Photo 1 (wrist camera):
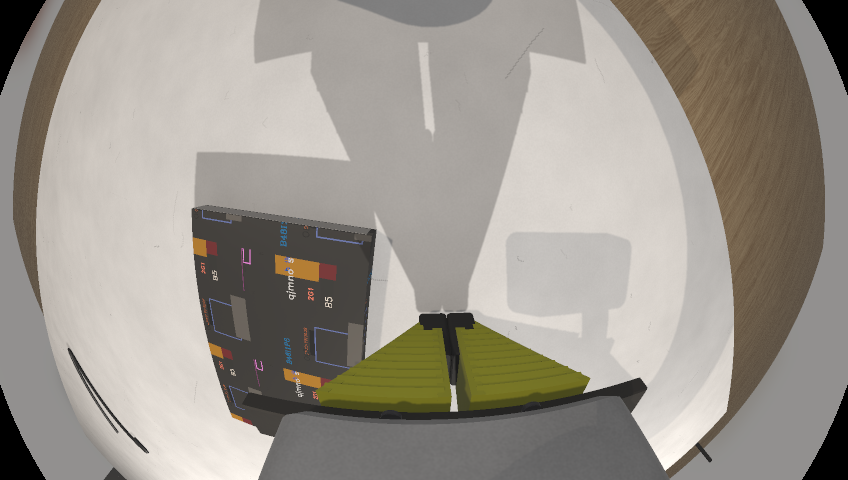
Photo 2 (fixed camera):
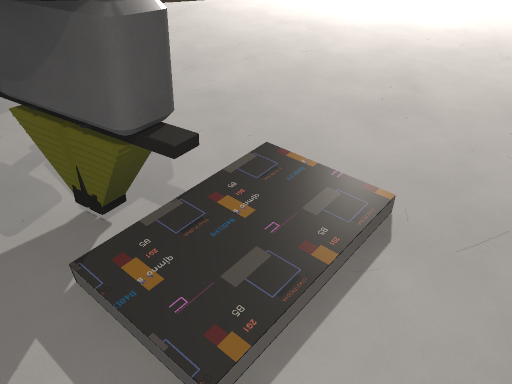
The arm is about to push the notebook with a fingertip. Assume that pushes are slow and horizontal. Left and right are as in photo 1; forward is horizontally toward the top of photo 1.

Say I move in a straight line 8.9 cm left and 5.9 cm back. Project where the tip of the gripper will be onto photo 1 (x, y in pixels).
(279, 407)

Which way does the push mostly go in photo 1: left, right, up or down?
left

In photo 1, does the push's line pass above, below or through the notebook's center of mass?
Below it

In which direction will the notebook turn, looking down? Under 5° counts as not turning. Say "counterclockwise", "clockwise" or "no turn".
clockwise
